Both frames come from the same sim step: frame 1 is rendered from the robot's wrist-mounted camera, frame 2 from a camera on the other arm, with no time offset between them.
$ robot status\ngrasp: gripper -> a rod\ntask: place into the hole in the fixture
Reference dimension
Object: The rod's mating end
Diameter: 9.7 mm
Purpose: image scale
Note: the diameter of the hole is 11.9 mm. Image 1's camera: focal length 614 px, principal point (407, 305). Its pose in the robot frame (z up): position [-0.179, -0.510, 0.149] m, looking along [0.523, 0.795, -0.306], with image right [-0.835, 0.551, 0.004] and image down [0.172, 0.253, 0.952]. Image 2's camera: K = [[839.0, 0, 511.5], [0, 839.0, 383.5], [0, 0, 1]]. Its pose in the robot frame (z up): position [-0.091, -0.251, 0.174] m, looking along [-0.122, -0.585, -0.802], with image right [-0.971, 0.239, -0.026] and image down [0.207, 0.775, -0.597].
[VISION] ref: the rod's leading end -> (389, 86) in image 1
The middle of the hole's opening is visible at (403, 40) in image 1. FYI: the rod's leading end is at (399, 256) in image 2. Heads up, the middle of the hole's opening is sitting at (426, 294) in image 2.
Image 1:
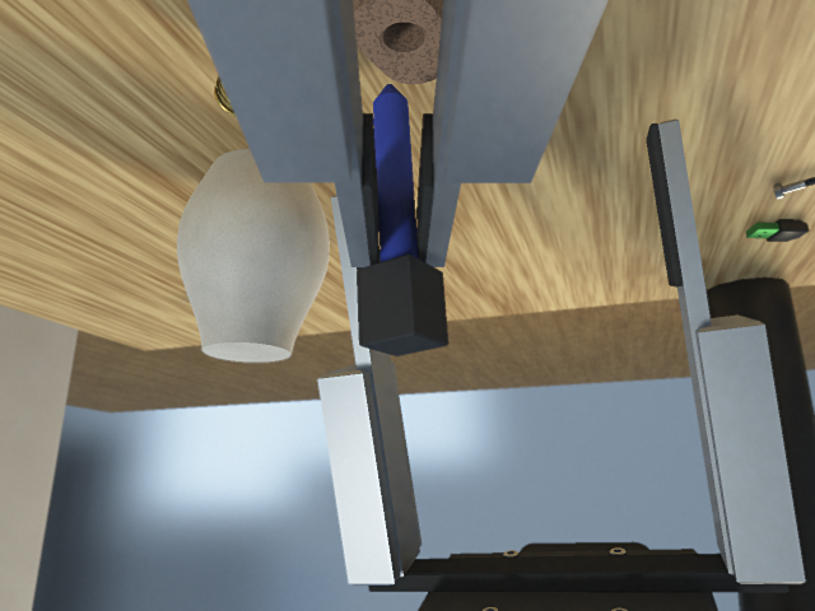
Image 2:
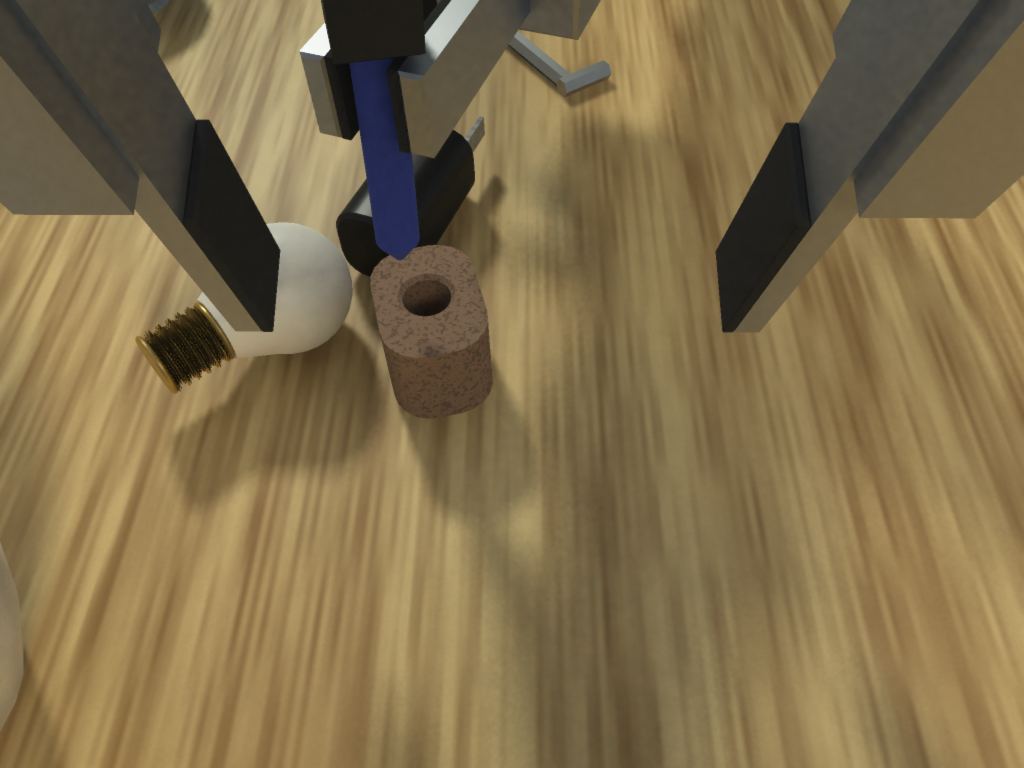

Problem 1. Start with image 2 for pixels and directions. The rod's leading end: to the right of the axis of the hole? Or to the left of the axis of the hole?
Left
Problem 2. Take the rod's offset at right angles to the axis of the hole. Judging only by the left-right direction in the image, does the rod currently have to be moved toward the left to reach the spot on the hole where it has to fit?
No
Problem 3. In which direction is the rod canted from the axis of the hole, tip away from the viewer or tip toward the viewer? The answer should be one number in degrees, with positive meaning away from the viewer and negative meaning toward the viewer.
2
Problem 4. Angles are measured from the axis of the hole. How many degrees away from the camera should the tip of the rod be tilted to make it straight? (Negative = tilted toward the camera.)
-2°
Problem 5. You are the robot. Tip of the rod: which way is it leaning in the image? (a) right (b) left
b
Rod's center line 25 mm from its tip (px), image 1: (394, 165)
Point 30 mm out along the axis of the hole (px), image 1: (404, 132)
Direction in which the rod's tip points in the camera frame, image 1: [-0.06, -0.95, 0.31]
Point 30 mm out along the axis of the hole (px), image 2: (411, 198)
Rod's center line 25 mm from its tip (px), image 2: (389, 170)
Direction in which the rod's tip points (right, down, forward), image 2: [-0.02, 0.58, 0.81]
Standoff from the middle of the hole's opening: 13.6 mm
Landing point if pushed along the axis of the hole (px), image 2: (407, 297)
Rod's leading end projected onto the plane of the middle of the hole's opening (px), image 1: (389, 46)
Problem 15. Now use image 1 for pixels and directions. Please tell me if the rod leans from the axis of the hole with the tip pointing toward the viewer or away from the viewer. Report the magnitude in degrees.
0°
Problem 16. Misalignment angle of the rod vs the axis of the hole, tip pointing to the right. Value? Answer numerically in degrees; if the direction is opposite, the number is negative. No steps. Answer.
-3
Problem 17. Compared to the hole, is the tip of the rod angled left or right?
Left.
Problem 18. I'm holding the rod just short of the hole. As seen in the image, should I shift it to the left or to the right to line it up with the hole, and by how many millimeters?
To the right, 4.0 mm
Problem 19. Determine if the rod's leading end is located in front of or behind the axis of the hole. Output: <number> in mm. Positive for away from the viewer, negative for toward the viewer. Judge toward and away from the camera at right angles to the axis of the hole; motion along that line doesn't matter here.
2.3
